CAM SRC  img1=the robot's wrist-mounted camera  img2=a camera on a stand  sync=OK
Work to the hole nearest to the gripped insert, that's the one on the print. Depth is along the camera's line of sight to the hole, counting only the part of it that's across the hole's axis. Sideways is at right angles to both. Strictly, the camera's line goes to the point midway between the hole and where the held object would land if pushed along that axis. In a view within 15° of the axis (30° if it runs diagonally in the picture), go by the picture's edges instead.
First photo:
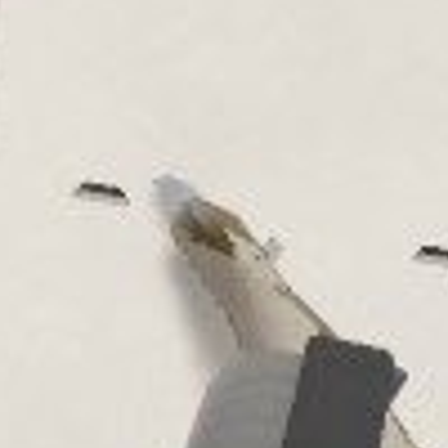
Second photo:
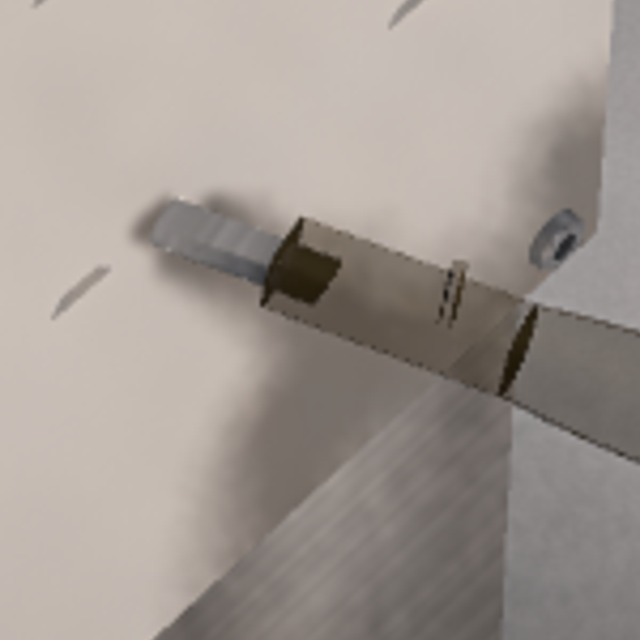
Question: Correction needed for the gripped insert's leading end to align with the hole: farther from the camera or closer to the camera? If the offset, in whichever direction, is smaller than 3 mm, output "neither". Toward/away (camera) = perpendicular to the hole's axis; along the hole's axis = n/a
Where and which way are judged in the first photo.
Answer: neither
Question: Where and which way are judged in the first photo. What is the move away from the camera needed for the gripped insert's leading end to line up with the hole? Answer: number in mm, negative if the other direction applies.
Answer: 2
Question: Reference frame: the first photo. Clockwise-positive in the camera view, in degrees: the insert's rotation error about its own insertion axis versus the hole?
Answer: 20°
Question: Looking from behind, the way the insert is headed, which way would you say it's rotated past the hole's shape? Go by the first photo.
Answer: Clockwise.
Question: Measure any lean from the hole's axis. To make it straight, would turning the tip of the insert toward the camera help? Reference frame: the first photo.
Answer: No
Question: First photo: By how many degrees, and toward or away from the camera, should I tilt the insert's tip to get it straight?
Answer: 3 degrees, away from the camera.
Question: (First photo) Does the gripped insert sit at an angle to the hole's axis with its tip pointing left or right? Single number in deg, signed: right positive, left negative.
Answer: -20
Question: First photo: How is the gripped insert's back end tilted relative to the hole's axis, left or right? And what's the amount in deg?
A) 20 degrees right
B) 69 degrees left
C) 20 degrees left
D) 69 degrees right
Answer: A
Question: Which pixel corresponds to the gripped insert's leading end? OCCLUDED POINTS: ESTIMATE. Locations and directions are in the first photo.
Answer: [176, 185]
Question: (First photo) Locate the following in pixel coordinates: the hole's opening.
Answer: [101, 193]
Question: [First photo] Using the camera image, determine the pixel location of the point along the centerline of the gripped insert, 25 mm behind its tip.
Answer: [278, 330]
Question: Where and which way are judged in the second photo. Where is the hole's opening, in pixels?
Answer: [79, 289]
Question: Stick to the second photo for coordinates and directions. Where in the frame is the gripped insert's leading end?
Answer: [163, 216]
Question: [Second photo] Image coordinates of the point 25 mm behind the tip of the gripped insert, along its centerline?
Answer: [557, 365]
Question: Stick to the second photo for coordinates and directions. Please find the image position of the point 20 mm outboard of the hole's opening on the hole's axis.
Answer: [326, 493]
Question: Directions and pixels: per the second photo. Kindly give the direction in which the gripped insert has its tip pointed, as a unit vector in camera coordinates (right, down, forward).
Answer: [-0.93, -0.32, 0.19]
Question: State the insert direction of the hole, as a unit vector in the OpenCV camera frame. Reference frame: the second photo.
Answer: [-0.75, -0.52, 0.41]
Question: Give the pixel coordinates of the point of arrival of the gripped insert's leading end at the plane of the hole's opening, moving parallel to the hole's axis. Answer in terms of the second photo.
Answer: [149, 205]
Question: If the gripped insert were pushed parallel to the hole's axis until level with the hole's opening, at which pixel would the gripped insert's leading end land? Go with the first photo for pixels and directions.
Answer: [176, 180]
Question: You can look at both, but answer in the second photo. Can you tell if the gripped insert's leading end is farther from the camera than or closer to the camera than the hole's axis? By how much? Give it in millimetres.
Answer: 0 mm
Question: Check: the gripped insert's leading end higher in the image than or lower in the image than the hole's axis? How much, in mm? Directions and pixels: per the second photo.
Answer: Higher, 6 mm
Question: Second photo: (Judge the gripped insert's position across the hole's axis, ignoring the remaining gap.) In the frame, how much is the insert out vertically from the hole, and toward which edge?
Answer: 6 mm, toward the top edge
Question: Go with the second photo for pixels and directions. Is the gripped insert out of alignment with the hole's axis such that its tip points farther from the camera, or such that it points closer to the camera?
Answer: Closer
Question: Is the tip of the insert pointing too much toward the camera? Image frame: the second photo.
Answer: Yes
